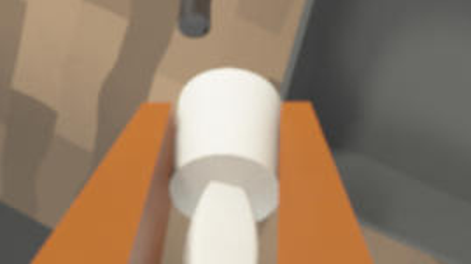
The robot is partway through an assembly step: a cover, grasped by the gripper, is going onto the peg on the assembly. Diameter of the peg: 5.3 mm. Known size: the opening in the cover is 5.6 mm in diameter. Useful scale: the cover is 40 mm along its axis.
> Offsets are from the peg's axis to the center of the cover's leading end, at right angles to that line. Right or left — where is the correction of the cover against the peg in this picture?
Left
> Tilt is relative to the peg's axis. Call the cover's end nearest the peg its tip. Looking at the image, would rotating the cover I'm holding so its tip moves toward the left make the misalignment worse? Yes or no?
No
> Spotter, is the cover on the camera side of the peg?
No
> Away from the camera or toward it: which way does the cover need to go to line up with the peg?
toward
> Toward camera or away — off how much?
1.5 mm away from the camera.
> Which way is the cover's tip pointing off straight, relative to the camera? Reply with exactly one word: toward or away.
away
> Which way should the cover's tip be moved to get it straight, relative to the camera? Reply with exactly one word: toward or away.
toward
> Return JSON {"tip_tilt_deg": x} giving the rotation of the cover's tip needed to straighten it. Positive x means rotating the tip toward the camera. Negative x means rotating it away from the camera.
{"tip_tilt_deg": 2.2}
